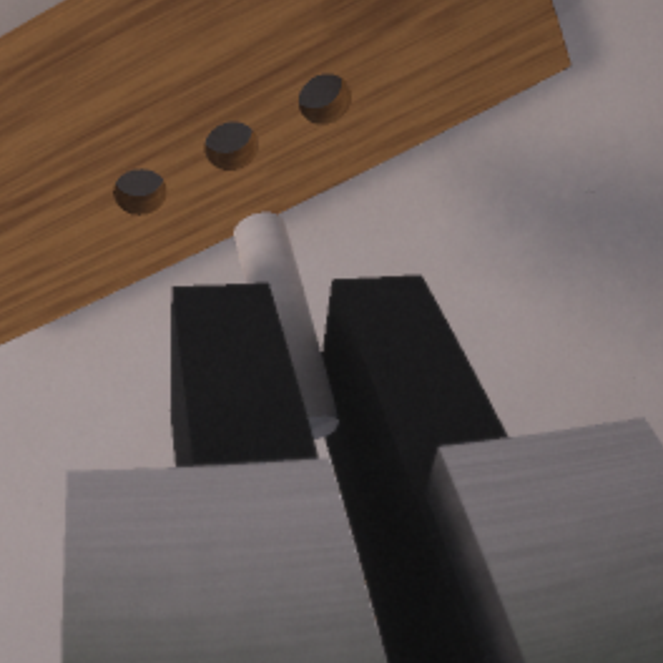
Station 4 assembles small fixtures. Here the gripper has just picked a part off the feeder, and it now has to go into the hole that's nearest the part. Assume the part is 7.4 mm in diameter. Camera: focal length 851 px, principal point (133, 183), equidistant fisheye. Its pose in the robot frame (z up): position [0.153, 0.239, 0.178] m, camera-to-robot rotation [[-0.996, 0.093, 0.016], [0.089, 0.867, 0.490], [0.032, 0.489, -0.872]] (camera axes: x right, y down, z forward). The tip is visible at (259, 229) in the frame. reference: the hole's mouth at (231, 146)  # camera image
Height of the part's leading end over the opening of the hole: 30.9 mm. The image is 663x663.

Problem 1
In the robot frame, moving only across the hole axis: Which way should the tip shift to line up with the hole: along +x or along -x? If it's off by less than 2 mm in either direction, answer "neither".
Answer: neither

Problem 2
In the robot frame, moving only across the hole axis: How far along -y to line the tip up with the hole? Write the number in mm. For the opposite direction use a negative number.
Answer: -2.7

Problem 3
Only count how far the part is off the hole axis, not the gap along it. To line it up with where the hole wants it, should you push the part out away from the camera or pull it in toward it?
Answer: Push out

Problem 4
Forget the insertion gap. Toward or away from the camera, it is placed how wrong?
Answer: Too much toward the camera

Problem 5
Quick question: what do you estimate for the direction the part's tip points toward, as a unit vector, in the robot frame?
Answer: [0.05, -0.34, -0.94]

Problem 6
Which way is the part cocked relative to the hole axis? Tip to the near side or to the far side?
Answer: near side

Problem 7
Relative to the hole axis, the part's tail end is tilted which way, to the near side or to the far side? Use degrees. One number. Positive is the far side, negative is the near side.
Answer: +19.9
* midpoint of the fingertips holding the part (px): (291, 341)
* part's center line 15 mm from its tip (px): (282, 319)
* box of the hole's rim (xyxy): [204, 122, 258, 170]
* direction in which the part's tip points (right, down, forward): [-0.11, -0.75, 0.66]
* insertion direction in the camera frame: [-0.03, -0.49, 0.87]
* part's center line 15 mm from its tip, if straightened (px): (278, 293)
